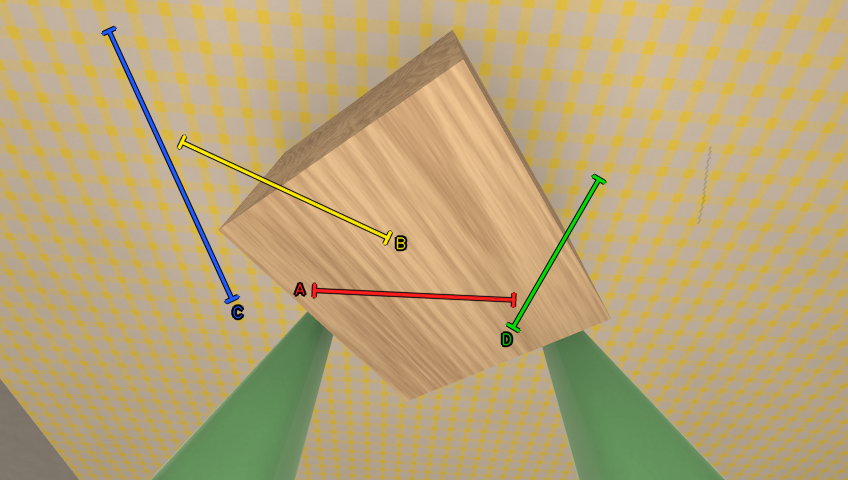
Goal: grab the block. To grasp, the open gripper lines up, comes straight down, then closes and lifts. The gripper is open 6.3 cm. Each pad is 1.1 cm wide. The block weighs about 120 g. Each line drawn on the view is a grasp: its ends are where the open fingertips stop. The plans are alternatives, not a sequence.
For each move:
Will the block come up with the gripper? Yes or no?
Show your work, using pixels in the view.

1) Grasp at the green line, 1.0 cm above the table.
Open fingertips: [513, 327] and [598, 179]
Way in: clear.
The fingers overlap it by 3.6 cm from their tips.
They meet a corner or a slope.
That's too steep for friction to hold.
Answer: No

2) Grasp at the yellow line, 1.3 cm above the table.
Open fingertips: [181, 142] and [387, 237]
Way in: a finger hits the block at [387, 301].
Answer: No
